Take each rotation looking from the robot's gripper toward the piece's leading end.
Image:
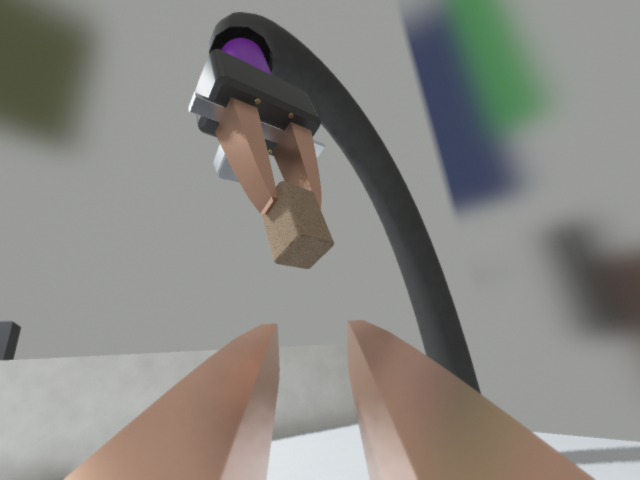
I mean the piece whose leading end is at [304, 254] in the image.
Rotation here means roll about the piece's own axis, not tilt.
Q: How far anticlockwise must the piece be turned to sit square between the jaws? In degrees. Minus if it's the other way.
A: -4.4
